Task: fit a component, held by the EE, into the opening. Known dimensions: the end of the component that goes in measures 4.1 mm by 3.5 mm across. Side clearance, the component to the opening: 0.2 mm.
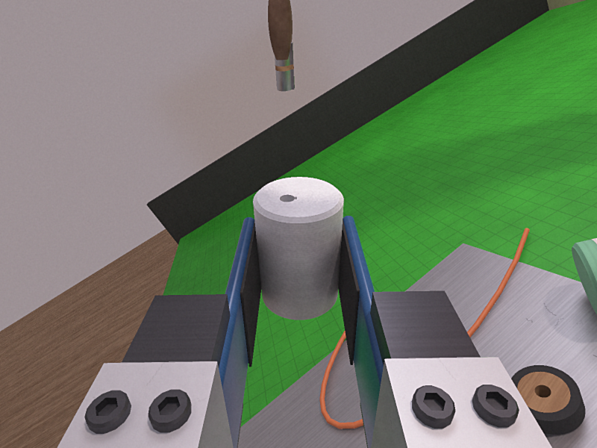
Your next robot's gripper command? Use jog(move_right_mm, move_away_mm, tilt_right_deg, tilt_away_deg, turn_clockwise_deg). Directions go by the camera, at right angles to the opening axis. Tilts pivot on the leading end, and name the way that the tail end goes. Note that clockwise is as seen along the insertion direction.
jog(-0.3, -3.9, 2, 3, -5)
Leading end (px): [284, 89]
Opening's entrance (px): [287, 198]
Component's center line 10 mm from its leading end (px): [281, 41]
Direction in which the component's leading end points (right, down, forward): [0.04, 0.80, 0.60]
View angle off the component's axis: 74 degrees
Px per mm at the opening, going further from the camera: 1.9
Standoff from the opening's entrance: 26.5 mm
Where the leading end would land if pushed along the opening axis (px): [287, 191]
